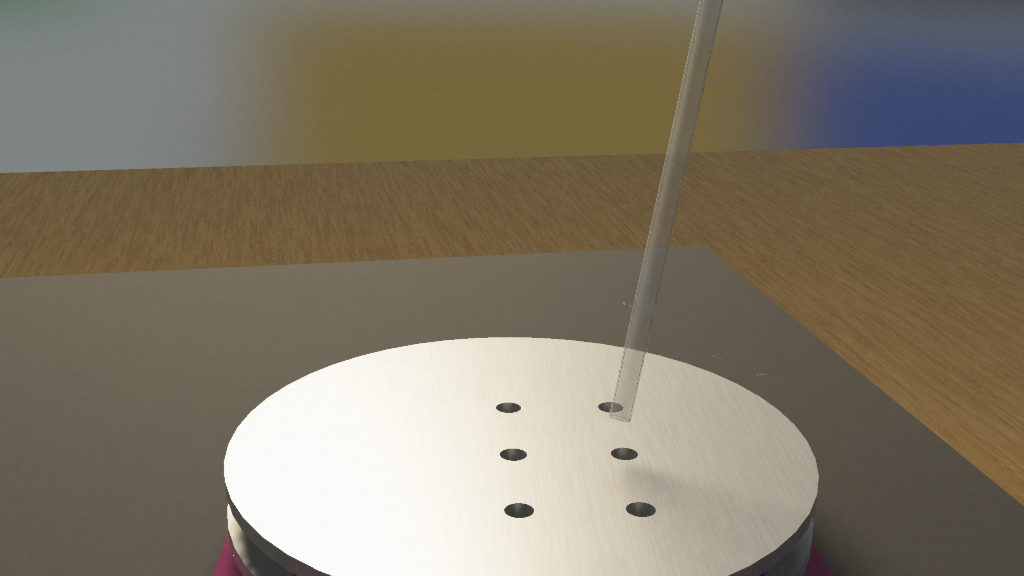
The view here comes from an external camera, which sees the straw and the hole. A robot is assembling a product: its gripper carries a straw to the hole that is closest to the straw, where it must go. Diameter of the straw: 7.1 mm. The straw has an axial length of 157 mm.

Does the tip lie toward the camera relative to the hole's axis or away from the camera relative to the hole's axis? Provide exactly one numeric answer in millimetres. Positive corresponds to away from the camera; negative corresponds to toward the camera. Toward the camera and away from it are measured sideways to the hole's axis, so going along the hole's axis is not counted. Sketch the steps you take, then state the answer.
Tip at (620, 418), hole at (624, 453)
Gap along the axis ≈ 12.9 mm
Pushed straight in, it lands at (618, 455)
Its miss has a component of 1.6 px toward the camera
Scale that way ≈ 1.4 px/mm
Offset = 1.6 / 1.4 = 1.1 mm
So: -1.1

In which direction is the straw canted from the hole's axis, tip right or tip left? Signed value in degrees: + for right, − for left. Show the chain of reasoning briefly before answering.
Tip at (620, 418)
50 mm back along its center line: (653, 265)
If it were straight, that would be at (627, 269)
The difference has a component of 26.0 px right
At about 3.24 px/mm, that's 26.0 / 3.24 = 8.0 mm
Its top leans asin(8.0 / 50) = 9° that way, so its tip points left
So: -9

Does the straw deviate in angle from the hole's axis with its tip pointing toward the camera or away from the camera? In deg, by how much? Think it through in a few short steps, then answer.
If it were straight, the straw would be seen about 65° from end-on
It's seen about 79° from end-on
Its top leans 79 - 65 = 14° away from the camera, so its tip points toward the camera
So: Toward, 14°
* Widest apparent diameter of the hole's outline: 27 px
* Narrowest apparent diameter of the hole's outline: 12 px
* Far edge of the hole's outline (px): (624, 447)
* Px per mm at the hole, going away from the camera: 1.4
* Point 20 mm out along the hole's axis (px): (627, 397)
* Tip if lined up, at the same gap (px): (626, 417)
